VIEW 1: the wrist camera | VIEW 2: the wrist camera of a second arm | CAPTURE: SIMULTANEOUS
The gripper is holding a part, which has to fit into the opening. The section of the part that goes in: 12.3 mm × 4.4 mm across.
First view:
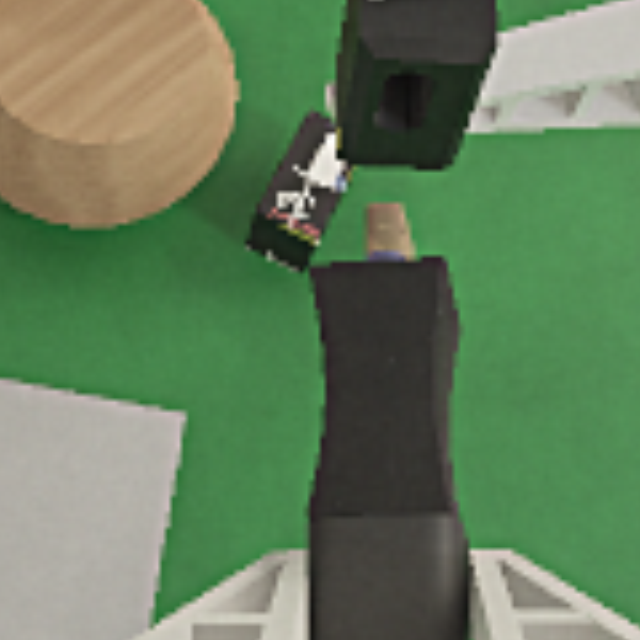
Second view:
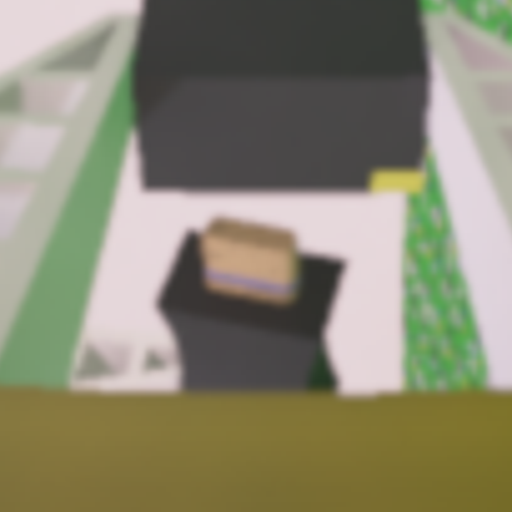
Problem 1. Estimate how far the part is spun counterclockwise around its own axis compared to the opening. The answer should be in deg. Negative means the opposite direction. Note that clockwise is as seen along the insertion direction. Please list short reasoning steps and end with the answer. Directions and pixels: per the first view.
Across its leading end, its midline runs from (371, 224) to (406, 222)
Matched to the opening, that would run from (370, 222) to (406, 224)
So it's rolled about 14° counterclockwise
Answer: 14
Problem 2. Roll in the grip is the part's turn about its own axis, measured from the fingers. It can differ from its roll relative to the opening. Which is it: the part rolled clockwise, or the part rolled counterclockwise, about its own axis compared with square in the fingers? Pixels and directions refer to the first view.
counterclockwise
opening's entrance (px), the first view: (404, 102)
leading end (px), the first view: (388, 223)
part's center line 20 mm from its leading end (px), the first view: (390, 386)
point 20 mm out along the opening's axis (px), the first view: (406, 251)
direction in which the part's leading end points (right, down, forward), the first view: [-0.01, -0.96, 0.29]
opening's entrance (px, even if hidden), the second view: (248, 149)
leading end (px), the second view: (251, 233)
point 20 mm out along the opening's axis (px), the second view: (250, 264)
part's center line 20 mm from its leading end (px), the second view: (253, 332)
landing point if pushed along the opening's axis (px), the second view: (249, 137)
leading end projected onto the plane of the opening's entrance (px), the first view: (387, 102)
